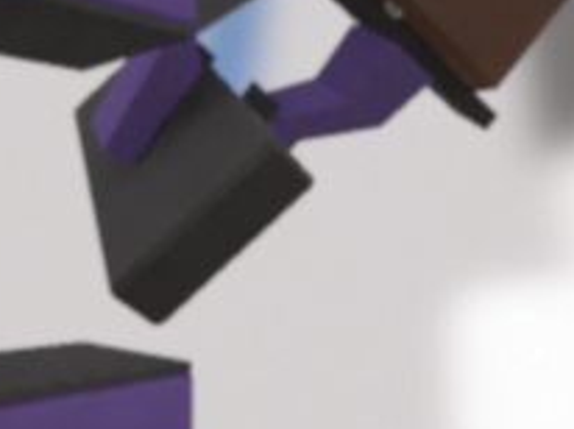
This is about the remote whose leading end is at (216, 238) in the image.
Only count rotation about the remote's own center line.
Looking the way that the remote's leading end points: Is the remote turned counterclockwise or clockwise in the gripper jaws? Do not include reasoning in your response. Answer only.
Counterclockwise
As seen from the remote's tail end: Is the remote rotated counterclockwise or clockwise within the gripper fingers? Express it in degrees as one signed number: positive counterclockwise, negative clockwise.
+11
